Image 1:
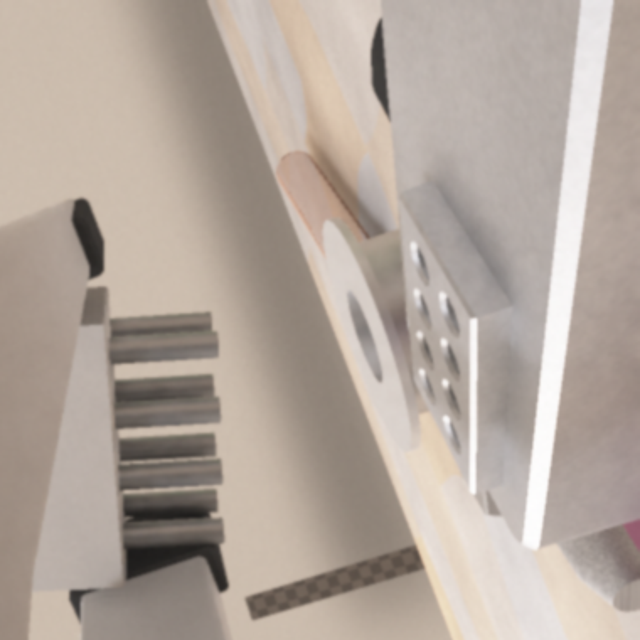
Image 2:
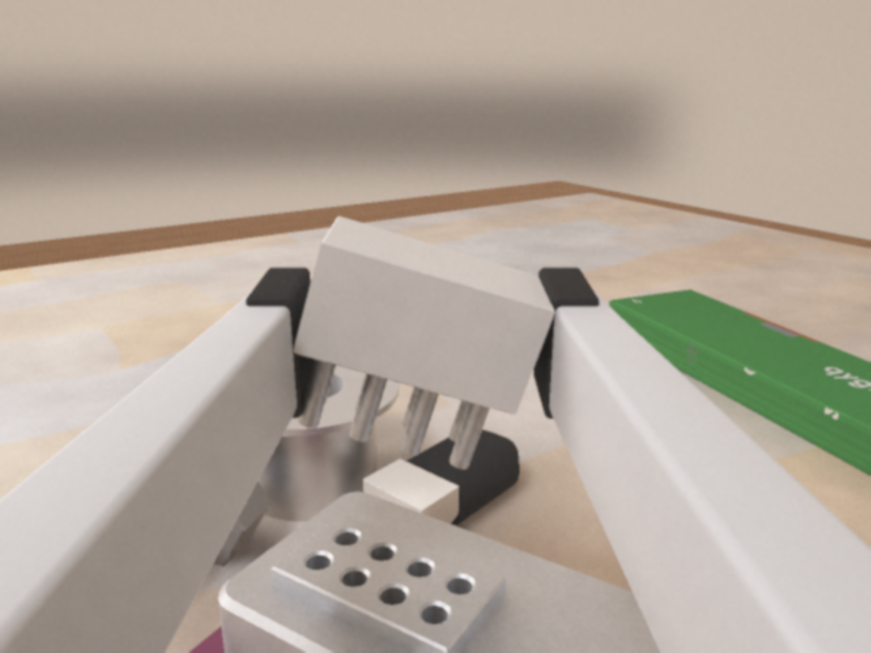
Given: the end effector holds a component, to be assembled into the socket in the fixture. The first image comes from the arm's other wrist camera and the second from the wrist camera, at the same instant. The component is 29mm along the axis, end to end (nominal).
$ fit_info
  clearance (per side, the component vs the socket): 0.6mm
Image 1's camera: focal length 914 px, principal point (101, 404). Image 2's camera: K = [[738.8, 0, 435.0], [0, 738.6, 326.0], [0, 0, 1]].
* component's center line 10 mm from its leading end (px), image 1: (135, 432)
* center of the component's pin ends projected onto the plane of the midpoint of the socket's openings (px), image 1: (437, 354)
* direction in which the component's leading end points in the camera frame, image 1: [1.00, -0.06, -0.05]
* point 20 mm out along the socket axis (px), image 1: (274, 409)
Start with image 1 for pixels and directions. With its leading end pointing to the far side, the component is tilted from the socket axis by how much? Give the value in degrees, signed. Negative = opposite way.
+7
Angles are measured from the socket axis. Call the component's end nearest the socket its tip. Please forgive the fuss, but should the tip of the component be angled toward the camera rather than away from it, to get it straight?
Yes
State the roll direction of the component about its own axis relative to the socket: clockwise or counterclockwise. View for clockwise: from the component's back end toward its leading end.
counterclockwise
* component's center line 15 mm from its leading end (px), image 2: (412, 346)
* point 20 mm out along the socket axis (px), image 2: (385, 470)
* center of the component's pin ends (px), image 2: (386, 430)
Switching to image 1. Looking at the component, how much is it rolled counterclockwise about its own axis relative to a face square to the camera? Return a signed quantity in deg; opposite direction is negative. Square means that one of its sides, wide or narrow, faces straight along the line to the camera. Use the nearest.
-23
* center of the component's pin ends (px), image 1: (217, 427)
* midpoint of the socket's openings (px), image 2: (387, 571)
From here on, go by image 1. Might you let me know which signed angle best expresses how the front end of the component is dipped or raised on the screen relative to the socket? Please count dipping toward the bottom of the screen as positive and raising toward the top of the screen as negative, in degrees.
+15°
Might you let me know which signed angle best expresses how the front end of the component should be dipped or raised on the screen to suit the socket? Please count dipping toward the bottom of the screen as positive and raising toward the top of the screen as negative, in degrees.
-15°
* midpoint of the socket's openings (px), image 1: (437, 354)
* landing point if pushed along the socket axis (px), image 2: (388, 572)
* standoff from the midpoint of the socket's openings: 27.2 mm
